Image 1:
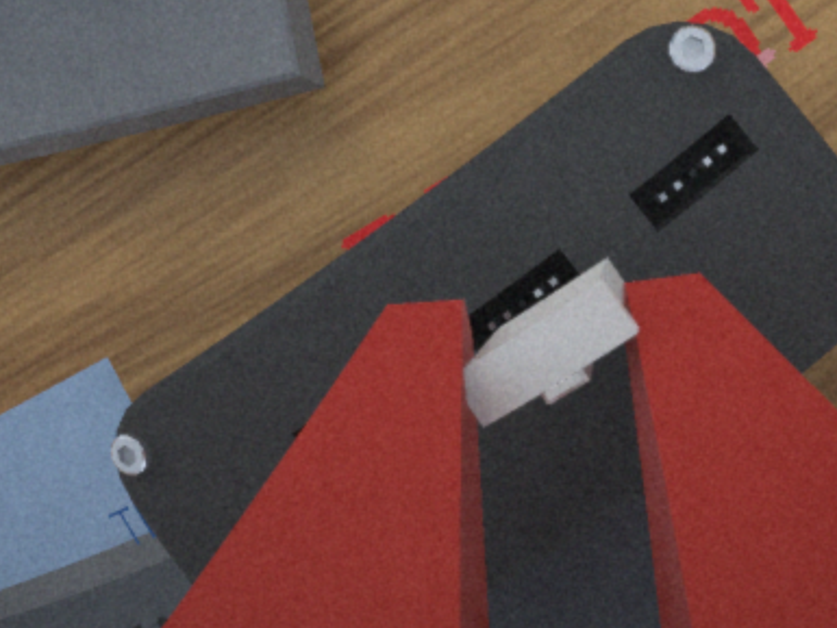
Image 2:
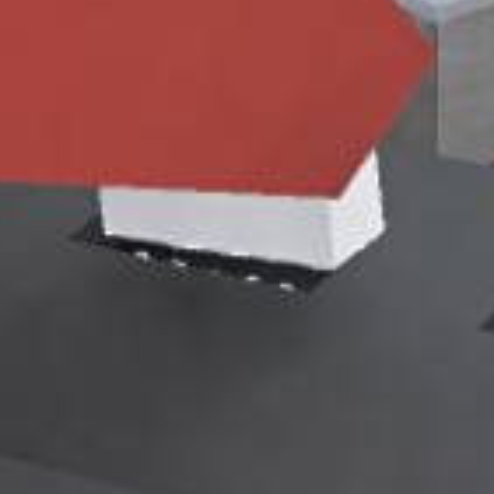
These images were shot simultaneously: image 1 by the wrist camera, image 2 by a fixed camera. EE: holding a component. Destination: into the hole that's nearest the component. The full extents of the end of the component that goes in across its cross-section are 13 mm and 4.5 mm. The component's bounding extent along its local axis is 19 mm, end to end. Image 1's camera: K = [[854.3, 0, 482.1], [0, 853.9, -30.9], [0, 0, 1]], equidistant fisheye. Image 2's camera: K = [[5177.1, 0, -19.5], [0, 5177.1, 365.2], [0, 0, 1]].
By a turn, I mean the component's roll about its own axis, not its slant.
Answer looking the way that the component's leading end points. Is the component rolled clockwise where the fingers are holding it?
No

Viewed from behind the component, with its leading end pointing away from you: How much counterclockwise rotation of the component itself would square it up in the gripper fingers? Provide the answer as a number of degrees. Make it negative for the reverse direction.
-29

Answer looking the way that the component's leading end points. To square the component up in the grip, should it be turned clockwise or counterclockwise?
Clockwise

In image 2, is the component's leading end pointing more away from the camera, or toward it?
Away

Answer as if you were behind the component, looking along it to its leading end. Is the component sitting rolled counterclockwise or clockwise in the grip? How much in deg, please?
29° counterclockwise

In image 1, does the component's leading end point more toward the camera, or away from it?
Away
